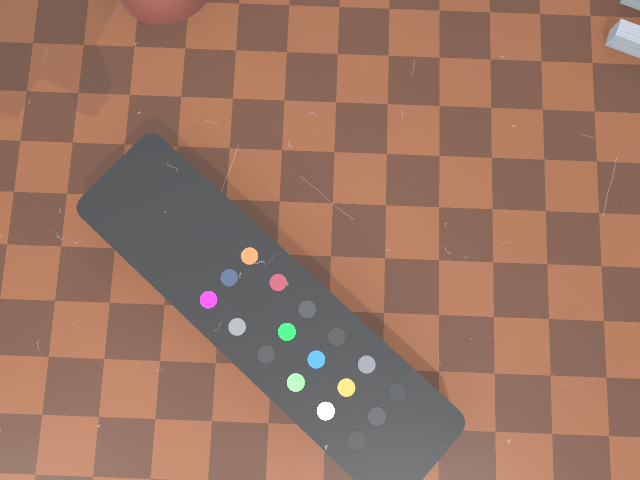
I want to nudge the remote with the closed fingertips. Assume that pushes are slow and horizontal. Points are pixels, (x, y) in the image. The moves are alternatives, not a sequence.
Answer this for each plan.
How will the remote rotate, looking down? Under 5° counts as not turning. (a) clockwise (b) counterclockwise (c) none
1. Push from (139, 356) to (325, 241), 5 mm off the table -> a
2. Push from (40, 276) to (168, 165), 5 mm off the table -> a
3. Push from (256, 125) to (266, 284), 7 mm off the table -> b
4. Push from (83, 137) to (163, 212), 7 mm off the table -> c
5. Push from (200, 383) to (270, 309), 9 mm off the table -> c
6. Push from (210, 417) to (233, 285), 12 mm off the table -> a
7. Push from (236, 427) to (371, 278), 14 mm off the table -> b
